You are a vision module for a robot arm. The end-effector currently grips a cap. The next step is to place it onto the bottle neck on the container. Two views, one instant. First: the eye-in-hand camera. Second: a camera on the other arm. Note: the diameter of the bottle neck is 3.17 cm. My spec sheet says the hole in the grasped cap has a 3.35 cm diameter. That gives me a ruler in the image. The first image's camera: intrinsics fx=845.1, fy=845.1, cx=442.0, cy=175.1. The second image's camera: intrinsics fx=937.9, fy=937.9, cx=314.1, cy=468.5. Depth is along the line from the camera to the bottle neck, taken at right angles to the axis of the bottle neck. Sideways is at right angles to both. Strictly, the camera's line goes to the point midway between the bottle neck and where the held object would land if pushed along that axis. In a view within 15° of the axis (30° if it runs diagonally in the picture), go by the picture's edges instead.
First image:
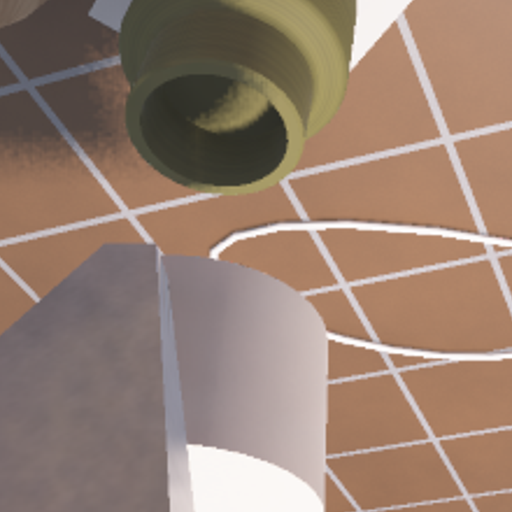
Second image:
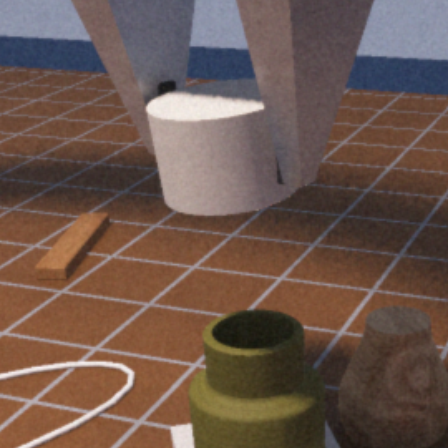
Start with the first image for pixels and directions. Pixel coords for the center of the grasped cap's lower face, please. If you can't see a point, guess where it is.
(189, 341)
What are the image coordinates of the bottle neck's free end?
(214, 133)
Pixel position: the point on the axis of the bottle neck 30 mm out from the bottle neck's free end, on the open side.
(176, 259)
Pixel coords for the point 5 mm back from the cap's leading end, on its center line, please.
(184, 372)
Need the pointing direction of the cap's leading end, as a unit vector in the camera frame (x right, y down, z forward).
[-0.07, -0.71, 0.70]
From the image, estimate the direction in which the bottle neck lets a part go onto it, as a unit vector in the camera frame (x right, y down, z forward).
[0.00, -0.67, 0.74]
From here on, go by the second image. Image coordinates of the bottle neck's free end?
(253, 330)
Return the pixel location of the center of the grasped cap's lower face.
(232, 190)
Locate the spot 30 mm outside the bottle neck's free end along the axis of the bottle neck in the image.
(247, 237)
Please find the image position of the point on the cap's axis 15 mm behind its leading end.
(224, 136)
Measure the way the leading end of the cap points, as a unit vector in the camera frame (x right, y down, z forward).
[0.10, 0.81, 0.58]
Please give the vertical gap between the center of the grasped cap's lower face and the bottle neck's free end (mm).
45.3
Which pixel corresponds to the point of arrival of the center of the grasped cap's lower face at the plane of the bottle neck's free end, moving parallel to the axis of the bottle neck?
(242, 336)
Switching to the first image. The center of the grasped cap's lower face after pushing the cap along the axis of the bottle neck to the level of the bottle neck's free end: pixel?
(244, 133)
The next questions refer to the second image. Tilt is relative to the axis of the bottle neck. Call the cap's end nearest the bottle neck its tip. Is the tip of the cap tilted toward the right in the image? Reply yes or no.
yes
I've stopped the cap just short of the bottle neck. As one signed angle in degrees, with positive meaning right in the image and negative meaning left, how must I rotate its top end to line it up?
4.9°
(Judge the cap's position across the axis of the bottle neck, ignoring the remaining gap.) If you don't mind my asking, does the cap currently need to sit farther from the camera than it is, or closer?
farther
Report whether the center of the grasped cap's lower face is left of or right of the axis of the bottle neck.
Left
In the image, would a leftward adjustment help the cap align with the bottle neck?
No
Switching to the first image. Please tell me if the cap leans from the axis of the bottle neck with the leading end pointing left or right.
Left
